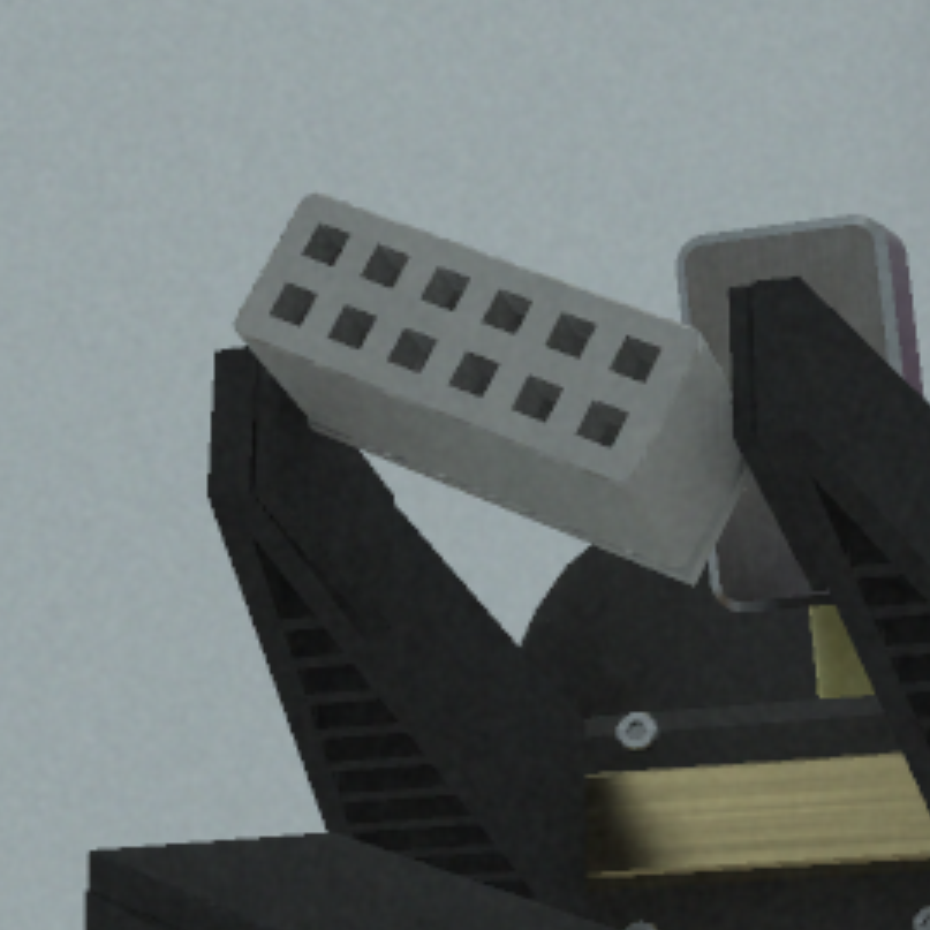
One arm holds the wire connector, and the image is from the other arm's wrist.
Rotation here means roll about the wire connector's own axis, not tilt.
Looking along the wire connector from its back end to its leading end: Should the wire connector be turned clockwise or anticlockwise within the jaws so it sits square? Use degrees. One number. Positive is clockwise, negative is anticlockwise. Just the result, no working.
+28

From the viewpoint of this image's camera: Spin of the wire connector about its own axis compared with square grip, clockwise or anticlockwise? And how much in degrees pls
28° clockwise

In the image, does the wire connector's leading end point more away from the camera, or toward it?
toward
